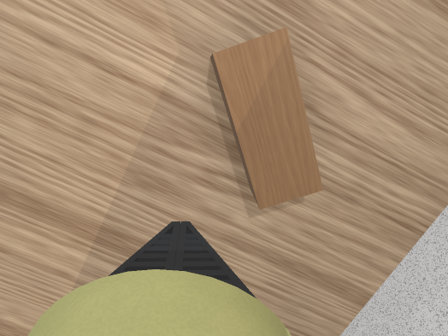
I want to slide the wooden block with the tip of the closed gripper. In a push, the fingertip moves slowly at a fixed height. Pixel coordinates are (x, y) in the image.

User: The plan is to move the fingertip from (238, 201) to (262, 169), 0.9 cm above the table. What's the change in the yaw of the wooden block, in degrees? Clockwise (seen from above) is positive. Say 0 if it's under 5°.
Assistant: -14
